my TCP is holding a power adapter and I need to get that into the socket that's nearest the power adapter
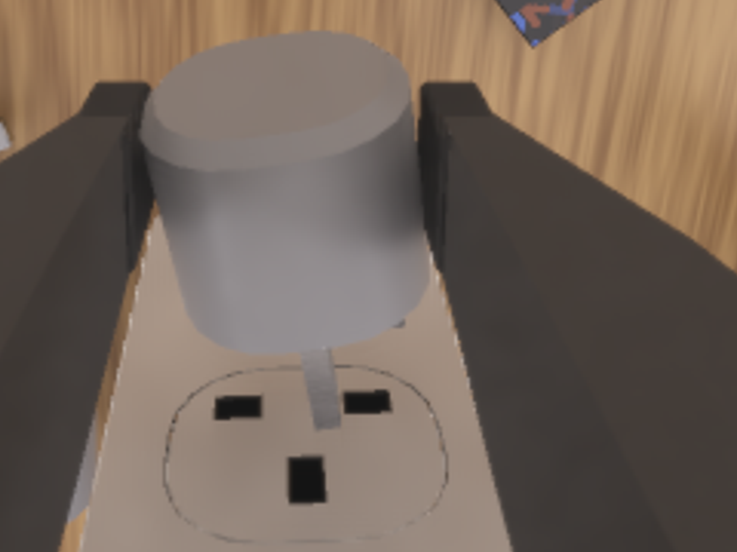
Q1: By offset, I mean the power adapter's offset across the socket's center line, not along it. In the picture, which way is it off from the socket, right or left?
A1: right
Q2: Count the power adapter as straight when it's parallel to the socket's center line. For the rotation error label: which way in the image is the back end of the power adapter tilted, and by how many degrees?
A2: Left, 7°
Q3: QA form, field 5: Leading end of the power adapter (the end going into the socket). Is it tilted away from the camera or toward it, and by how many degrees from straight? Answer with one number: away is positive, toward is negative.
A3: 9°
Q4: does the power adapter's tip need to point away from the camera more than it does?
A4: no
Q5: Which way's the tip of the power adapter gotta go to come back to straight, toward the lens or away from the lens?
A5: Toward
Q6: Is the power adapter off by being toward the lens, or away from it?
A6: Away from the lens, 4 mm.
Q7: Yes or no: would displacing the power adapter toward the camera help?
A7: Yes
